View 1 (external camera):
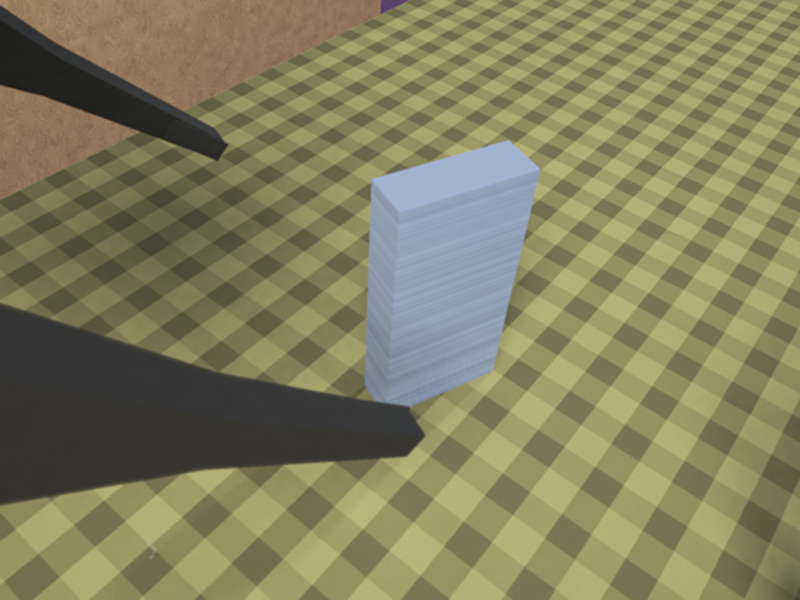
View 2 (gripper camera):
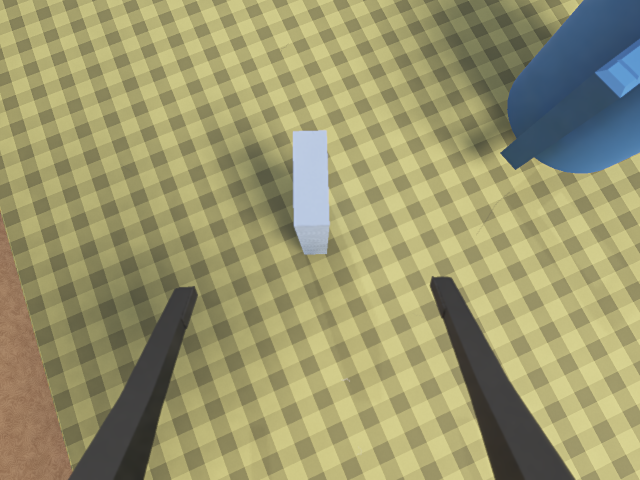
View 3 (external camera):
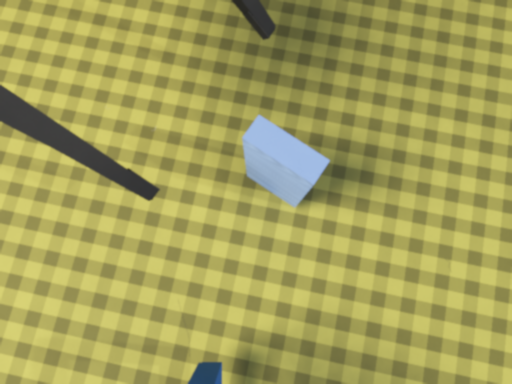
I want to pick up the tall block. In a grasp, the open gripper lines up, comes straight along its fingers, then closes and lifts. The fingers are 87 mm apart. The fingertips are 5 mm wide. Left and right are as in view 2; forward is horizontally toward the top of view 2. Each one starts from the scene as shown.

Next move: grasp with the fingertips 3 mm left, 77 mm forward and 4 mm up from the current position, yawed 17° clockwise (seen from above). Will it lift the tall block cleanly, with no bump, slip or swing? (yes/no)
no

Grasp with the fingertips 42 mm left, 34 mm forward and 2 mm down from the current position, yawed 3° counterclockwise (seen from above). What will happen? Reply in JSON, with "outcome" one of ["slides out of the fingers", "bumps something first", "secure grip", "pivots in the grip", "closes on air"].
{"outcome": "bumps something first"}

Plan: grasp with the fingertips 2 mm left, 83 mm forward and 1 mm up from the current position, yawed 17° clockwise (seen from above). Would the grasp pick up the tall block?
No

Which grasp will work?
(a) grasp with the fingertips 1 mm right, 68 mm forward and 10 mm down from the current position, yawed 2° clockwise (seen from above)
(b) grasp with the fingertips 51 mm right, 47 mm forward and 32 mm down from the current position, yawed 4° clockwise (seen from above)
(a)

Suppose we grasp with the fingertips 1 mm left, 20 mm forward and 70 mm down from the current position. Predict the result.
A finger hits the table on the way in.

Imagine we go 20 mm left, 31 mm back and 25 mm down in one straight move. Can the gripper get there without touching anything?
Yes.

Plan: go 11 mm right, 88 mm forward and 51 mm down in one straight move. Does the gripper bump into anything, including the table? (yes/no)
yes
